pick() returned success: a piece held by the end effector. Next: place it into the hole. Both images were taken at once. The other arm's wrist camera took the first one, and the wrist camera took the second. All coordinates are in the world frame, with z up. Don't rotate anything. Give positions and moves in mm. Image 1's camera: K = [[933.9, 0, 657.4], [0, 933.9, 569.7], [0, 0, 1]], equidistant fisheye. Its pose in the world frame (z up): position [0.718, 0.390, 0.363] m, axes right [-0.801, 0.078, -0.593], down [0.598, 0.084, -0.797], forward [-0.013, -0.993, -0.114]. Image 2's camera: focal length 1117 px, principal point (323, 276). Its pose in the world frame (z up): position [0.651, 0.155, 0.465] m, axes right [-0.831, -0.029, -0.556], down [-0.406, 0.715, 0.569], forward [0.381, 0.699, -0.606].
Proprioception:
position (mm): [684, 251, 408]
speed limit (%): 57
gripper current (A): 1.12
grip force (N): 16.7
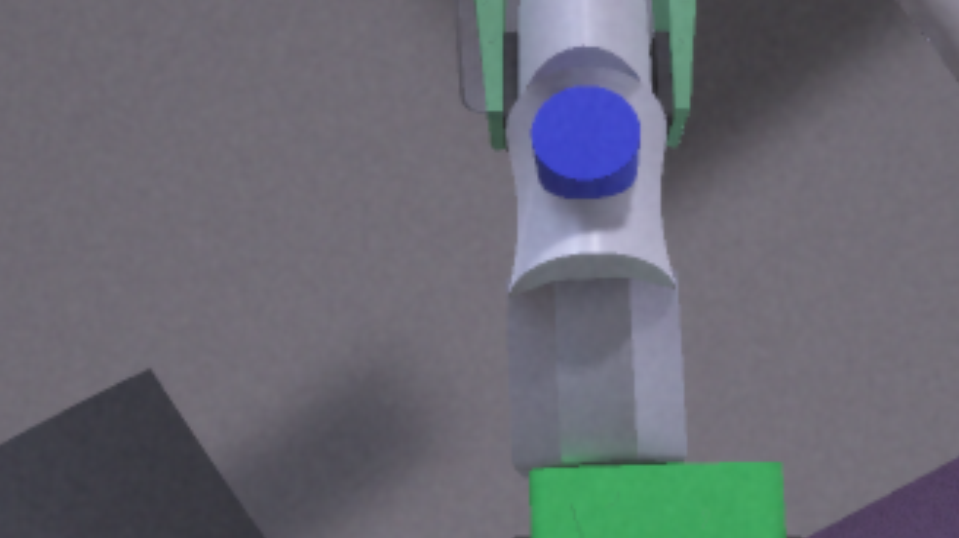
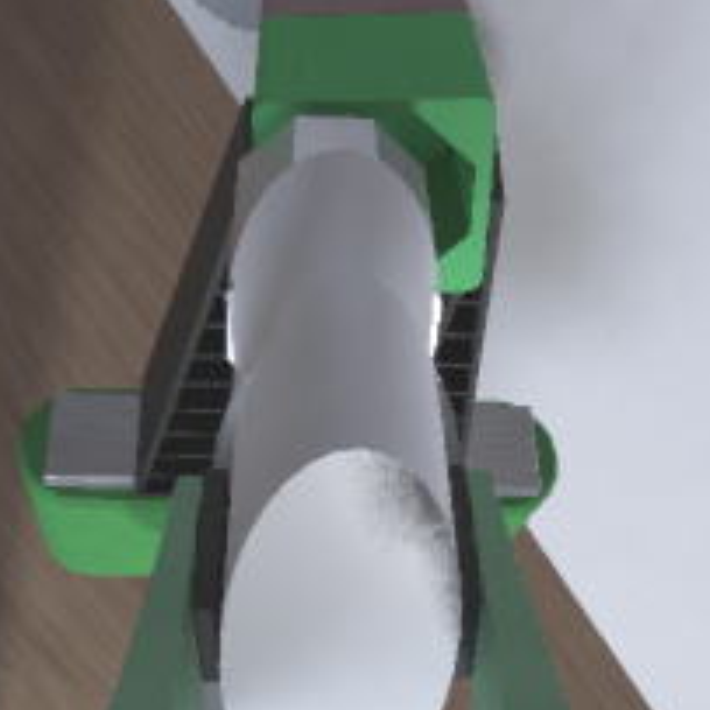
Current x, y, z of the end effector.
[684, 251, 408]
